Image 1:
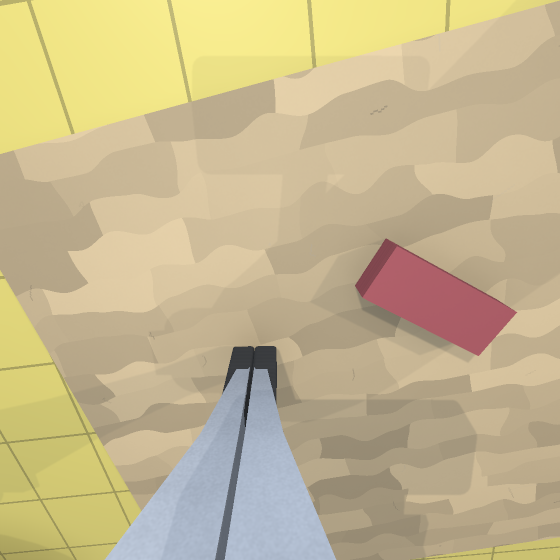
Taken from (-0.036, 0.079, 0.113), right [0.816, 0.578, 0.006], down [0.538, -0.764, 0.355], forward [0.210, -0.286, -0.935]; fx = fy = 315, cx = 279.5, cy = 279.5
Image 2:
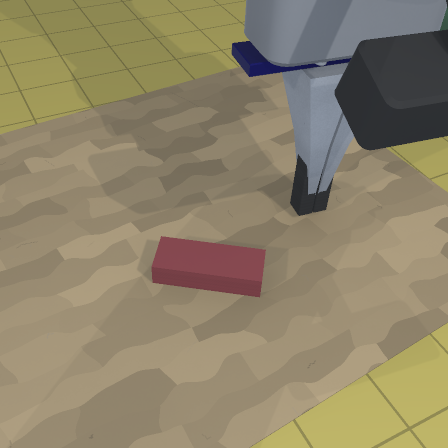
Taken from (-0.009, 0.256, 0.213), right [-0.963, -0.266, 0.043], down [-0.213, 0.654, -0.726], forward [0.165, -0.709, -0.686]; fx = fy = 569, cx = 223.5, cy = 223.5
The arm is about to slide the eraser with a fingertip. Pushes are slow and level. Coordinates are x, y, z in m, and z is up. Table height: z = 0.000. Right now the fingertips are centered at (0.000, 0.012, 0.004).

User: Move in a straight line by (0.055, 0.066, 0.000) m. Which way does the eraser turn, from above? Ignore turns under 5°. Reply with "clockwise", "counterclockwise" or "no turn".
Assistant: counterclockwise

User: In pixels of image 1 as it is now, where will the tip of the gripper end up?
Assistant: (468, 308)

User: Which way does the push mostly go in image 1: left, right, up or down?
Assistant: right

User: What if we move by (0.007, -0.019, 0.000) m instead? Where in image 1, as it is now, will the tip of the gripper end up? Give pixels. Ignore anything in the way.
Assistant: (243, 395)
